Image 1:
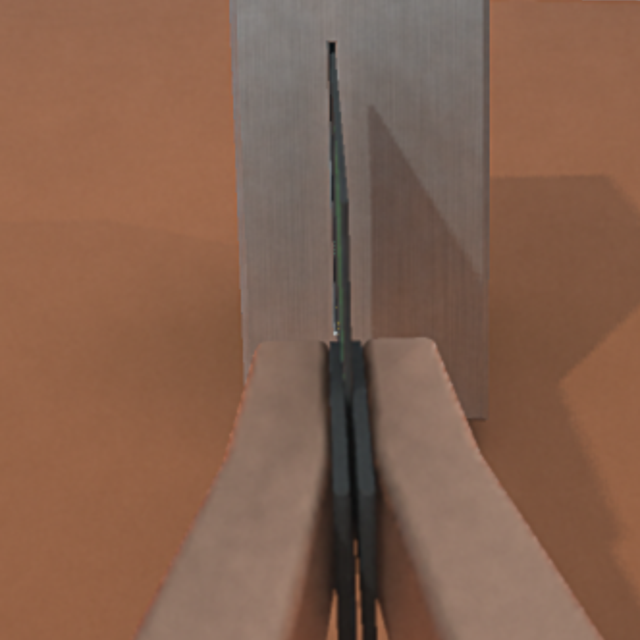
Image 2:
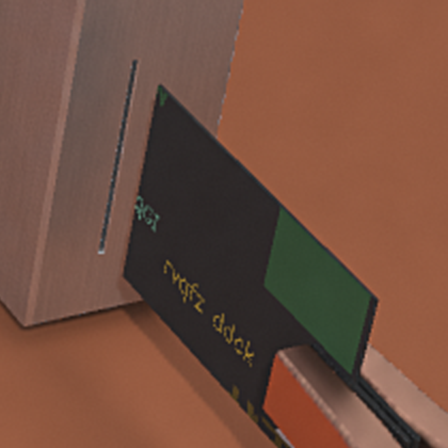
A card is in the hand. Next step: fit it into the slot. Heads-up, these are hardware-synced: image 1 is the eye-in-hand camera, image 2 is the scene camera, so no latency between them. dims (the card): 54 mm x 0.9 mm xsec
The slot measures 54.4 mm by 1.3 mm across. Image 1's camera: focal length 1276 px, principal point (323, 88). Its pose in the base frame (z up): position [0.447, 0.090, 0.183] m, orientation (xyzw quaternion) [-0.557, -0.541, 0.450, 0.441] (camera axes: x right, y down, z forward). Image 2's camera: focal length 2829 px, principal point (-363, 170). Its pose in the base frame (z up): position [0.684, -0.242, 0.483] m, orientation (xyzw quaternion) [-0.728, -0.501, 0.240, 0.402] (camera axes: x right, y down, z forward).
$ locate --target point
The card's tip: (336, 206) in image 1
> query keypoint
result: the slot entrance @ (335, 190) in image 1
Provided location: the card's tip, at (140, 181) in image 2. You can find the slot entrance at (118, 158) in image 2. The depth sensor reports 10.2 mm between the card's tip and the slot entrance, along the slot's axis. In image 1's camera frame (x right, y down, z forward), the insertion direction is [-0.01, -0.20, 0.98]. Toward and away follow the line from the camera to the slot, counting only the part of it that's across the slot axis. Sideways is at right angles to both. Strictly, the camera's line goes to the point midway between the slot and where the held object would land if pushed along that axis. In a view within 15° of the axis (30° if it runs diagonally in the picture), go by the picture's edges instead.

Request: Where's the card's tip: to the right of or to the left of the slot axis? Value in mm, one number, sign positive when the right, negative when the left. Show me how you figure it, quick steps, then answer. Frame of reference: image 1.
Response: Tip at (336, 206), slot at (335, 190)
Gap along the axis ≈ 10.2 mm
Pushed straight in, it lands at (335, 190)
Its miss has a component of 0.0 px to the left
Scale that way ≈ 5.54 px/mm
Offset = 0.0 / 5.54 = 0.0 mm
Answer: 0.0

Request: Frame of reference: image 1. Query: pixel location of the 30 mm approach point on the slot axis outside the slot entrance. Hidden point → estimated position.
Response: (338, 244)

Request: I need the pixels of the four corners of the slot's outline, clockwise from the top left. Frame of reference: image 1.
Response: (328, 48), (335, 48), (341, 326), (335, 326)

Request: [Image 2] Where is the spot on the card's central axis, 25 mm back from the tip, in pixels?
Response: (197, 241)

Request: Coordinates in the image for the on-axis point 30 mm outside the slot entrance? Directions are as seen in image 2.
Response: (186, 229)

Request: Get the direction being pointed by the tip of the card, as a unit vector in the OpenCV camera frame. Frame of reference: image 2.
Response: [-0.38, -0.54, 0.75]

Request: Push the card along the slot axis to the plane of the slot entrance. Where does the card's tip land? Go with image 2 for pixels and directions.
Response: (118, 158)
